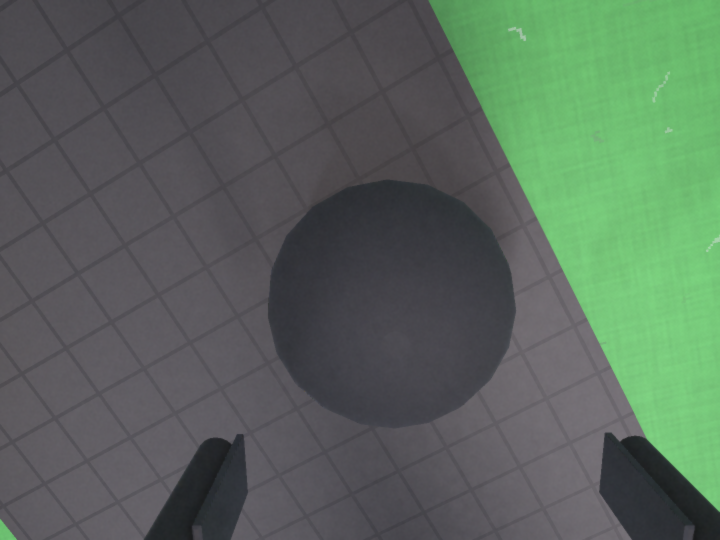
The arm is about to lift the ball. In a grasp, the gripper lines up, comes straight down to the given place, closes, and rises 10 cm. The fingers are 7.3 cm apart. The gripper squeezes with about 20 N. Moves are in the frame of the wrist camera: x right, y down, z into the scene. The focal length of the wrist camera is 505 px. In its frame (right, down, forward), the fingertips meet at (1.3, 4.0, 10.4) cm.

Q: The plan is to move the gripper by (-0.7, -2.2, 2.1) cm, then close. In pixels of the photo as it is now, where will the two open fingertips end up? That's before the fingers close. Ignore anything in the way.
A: (237, 344) and (531, 341)

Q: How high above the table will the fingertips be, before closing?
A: 3.5 cm

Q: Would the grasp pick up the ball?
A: Yes.
